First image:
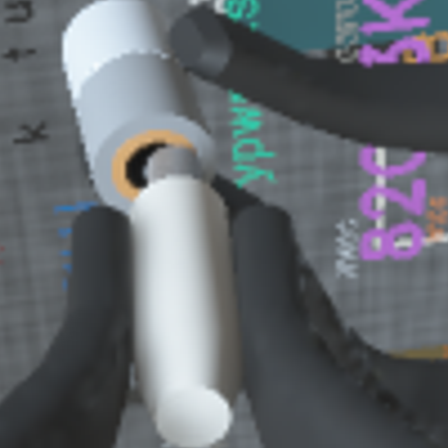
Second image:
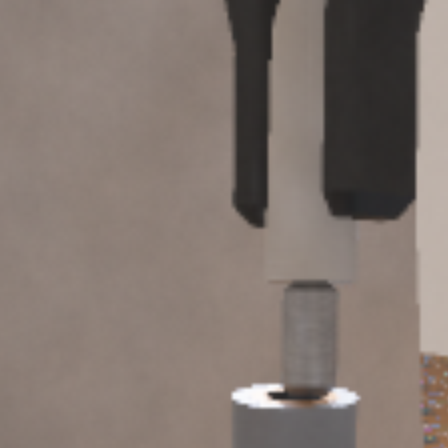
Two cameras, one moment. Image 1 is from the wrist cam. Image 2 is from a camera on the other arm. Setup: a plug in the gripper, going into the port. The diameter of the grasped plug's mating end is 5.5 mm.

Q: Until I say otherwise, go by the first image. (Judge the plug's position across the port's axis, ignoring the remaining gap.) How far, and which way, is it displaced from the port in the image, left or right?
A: 1.8 mm right

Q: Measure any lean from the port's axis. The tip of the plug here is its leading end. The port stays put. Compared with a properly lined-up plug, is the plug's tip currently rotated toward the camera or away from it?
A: The tip is rotated 9.2° away from the camera.

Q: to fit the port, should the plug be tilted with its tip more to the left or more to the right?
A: left

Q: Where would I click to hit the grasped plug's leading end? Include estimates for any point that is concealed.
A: [174, 166]

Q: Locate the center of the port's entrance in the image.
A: [155, 167]

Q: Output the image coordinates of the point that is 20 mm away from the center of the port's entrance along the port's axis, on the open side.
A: [192, 291]

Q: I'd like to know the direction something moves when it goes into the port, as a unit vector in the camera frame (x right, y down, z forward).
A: [-0.16, -0.62, 0.77]

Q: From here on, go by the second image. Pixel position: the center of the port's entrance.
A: [295, 396]

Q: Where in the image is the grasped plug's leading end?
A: [308, 394]

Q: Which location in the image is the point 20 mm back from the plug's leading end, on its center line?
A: [313, 192]

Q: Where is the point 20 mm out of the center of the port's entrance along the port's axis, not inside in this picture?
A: [297, 195]

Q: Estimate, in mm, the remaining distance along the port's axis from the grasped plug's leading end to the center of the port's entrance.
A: 0.5 mm

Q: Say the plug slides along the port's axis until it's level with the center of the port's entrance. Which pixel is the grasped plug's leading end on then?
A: [308, 399]

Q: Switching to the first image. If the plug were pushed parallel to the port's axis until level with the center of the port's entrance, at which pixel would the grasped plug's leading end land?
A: [173, 163]
